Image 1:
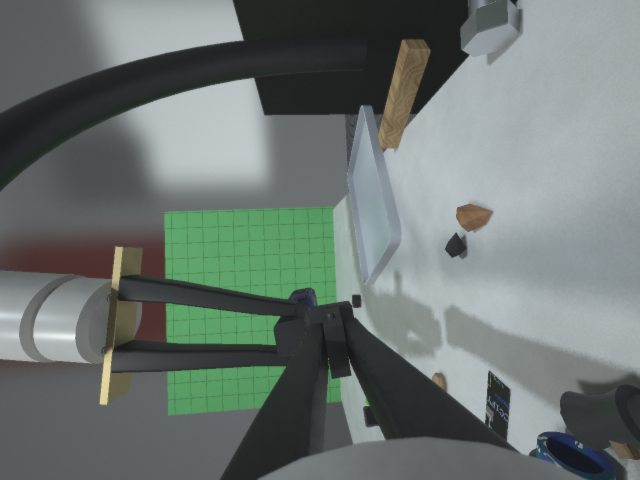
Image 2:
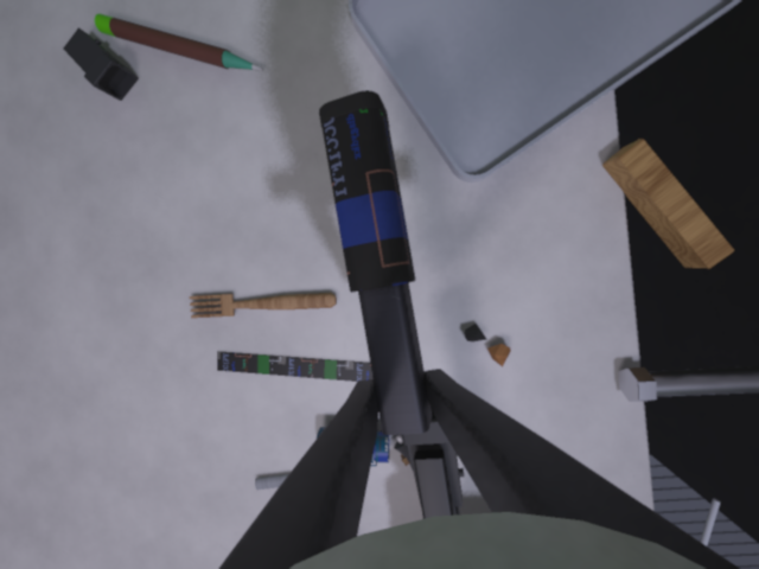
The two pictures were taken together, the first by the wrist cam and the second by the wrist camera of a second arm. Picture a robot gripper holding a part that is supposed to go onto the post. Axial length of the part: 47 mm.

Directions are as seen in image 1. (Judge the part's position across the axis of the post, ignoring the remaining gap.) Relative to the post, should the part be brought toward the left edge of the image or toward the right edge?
It should be brought toward the left edge.

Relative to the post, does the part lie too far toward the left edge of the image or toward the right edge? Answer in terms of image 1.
It lies too far toward the right edge.

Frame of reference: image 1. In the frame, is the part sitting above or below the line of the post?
Above

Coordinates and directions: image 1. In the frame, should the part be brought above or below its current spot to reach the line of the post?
Below

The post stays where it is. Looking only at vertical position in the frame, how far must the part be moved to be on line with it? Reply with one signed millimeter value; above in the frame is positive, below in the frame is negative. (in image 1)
-9.4 mm
